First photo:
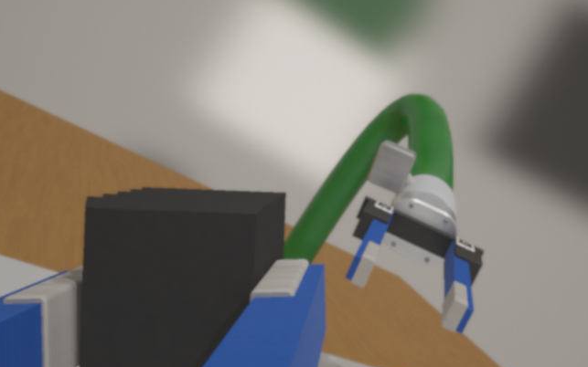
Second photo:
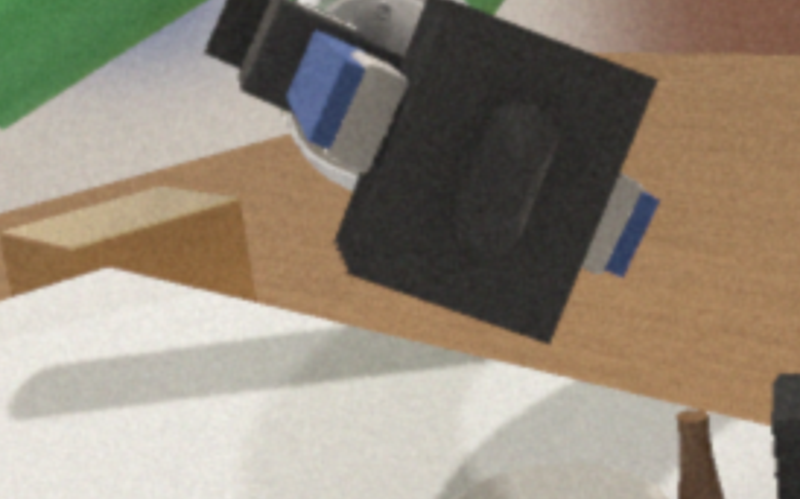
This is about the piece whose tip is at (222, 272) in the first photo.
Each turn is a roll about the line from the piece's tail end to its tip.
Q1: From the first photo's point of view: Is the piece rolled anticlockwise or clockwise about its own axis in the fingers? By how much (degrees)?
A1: Clockwise, 4°
